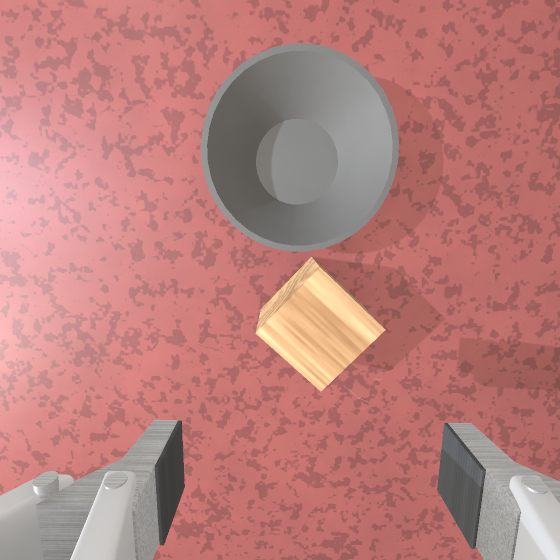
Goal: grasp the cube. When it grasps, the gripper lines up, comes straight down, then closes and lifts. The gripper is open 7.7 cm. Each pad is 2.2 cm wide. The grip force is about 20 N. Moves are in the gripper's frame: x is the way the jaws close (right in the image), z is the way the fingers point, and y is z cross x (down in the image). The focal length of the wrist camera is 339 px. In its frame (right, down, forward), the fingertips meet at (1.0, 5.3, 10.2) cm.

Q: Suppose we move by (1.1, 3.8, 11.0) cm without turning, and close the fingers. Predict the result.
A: It slips out as the fingers close.
